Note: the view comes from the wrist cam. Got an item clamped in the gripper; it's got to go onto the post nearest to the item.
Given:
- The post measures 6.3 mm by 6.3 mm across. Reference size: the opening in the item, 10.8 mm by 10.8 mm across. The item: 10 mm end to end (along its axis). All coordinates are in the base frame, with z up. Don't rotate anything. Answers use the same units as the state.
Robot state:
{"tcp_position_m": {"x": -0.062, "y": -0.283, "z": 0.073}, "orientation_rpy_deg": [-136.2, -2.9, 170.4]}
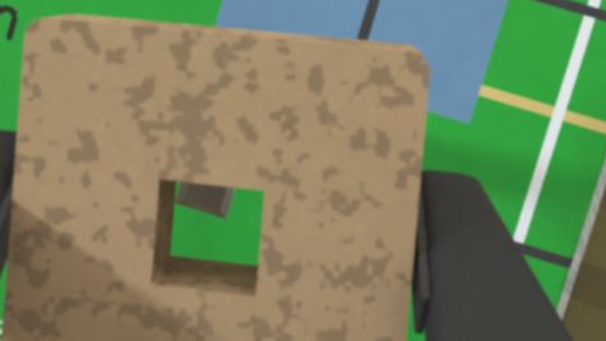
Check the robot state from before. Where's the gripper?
{"x": -0.062, "y": -0.283, "z": 0.073}
